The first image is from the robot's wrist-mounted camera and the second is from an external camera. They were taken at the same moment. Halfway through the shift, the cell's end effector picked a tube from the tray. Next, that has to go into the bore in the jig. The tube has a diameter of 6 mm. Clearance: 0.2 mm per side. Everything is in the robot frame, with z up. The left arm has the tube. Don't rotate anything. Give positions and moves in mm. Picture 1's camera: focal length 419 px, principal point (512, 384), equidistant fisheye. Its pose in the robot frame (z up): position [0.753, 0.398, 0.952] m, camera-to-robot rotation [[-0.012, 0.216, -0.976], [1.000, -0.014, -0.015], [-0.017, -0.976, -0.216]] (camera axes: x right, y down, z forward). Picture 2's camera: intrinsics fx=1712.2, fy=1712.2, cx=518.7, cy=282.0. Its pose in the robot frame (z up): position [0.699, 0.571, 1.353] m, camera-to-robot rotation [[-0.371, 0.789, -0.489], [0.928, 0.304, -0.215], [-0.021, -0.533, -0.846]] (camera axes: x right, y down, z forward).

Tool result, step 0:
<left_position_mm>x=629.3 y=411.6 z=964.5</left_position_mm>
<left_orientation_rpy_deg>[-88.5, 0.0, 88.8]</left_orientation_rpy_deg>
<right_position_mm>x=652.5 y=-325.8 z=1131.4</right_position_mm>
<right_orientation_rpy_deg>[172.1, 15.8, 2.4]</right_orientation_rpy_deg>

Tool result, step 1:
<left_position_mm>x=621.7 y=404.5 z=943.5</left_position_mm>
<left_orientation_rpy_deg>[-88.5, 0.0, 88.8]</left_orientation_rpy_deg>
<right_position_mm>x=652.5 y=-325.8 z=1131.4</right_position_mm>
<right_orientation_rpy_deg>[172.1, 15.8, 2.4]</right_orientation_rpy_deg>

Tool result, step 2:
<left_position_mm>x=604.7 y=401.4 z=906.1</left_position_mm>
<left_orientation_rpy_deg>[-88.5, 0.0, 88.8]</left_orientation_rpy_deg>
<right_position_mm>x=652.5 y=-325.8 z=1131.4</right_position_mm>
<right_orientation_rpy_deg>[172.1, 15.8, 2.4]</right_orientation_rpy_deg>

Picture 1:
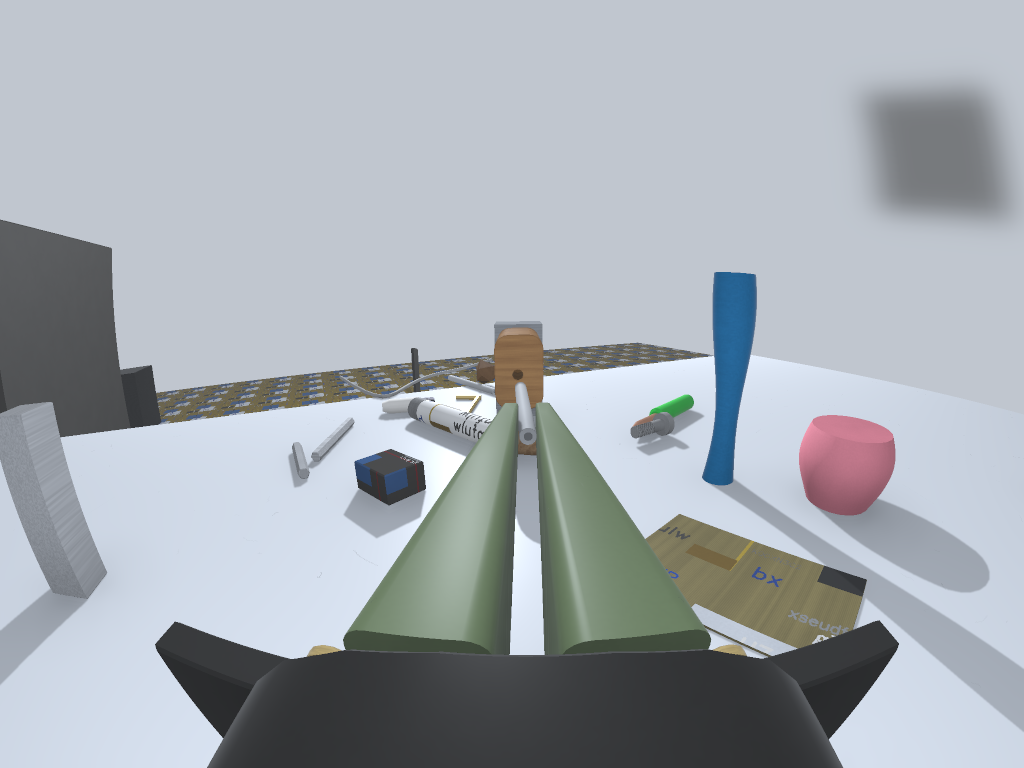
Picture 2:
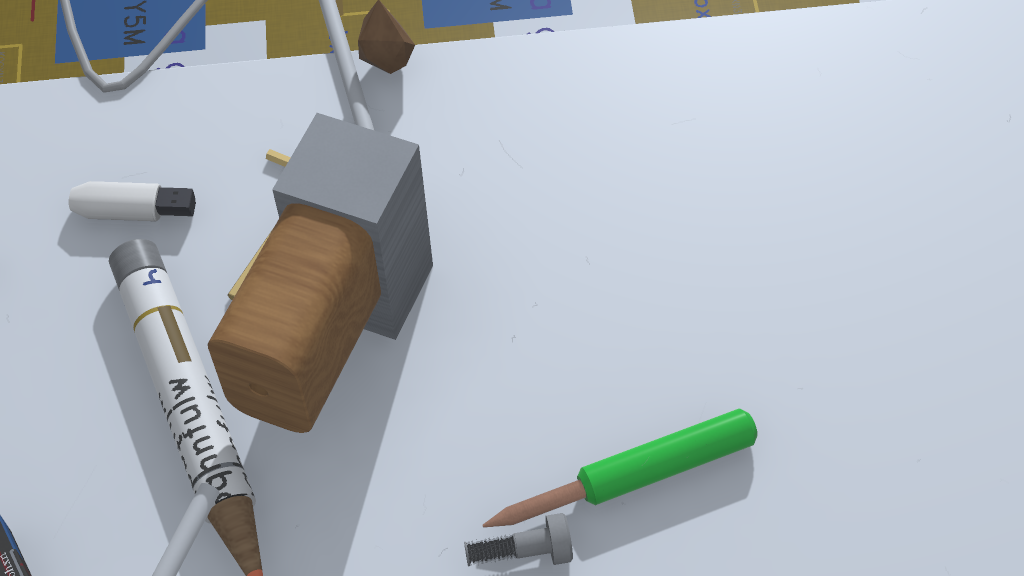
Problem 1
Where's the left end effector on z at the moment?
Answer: 906.1 mm
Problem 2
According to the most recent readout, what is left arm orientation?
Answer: [-88.5, 0.0, 88.8]
